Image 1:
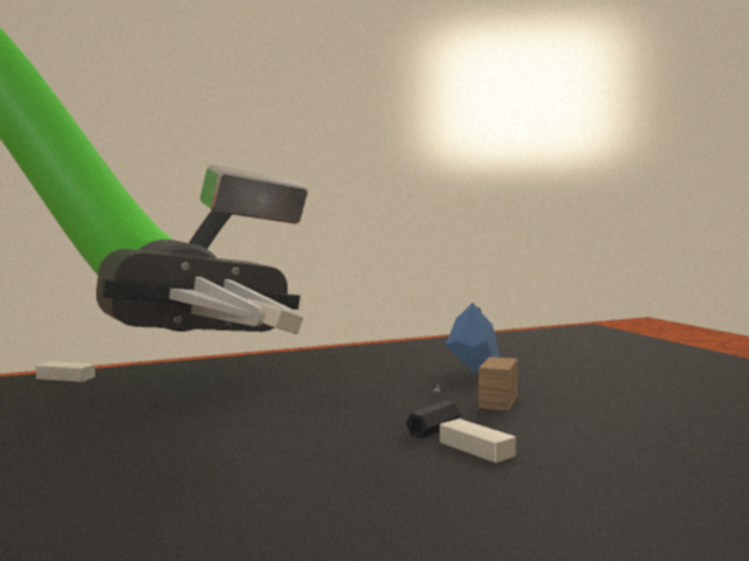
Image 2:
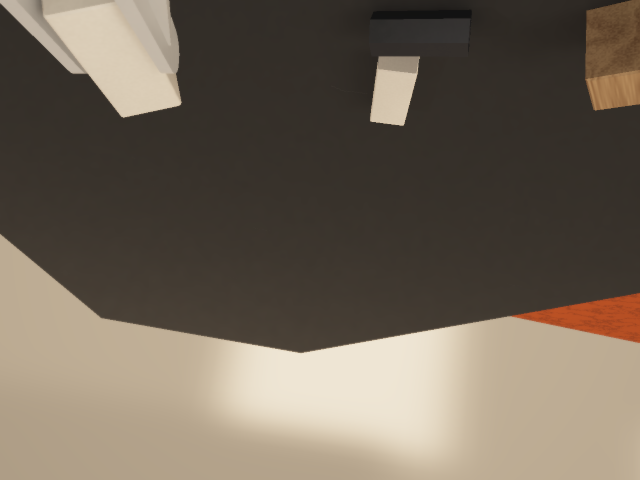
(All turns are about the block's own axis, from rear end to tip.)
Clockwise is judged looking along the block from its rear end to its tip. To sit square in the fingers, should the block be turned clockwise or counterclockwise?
clockwise
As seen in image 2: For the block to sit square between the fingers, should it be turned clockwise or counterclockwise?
clockwise
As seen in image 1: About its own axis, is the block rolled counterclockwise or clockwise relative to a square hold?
clockwise
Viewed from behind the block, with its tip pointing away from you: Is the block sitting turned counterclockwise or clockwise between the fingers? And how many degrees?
counterclockwise, 13°
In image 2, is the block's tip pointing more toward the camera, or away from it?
away
